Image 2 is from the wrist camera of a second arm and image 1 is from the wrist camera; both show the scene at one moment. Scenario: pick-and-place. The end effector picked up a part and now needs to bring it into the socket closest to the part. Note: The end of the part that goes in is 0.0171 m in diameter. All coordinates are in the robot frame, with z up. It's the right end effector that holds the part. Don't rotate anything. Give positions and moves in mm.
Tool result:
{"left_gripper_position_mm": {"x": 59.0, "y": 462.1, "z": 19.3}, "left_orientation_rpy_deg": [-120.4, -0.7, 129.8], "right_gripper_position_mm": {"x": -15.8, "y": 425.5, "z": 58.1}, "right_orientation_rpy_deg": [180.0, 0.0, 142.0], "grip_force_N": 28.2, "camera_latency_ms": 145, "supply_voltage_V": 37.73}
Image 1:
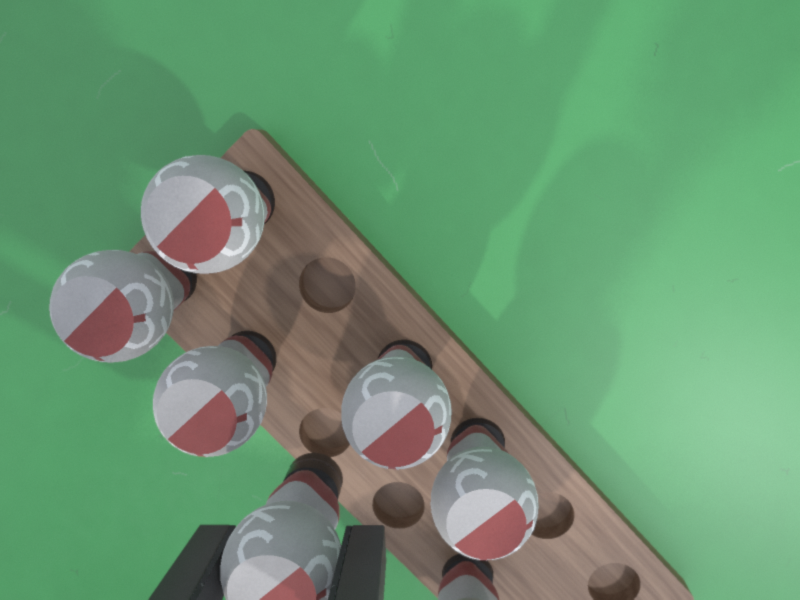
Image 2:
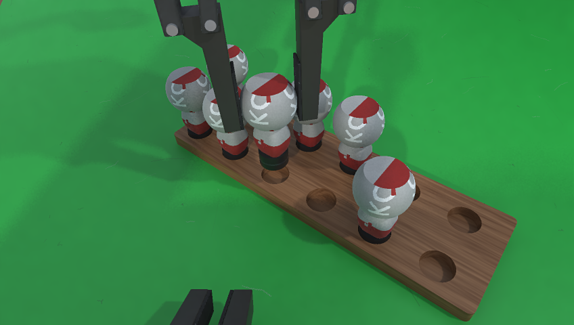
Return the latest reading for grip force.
28.2 N
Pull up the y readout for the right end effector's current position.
425.5
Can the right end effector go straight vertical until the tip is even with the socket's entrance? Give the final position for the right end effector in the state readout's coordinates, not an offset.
{"x": -15.8, "y": 425.5, "z": 40.6}
